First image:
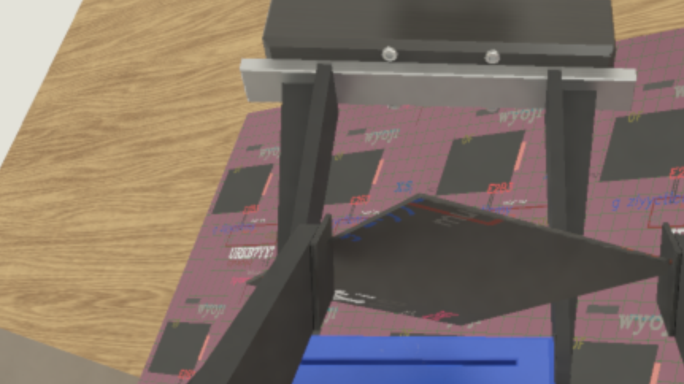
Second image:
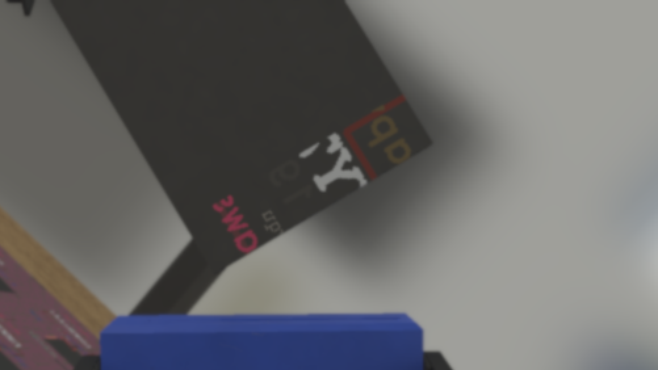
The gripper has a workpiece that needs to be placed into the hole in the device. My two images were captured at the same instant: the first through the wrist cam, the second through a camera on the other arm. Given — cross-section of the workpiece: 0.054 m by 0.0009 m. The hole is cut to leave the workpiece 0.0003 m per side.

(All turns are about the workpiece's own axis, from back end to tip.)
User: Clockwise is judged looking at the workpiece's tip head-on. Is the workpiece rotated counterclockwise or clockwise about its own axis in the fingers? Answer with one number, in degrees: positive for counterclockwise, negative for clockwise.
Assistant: 5
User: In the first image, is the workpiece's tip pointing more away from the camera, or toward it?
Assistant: away
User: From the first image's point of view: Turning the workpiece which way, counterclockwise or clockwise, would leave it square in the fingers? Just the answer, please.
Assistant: counterclockwise
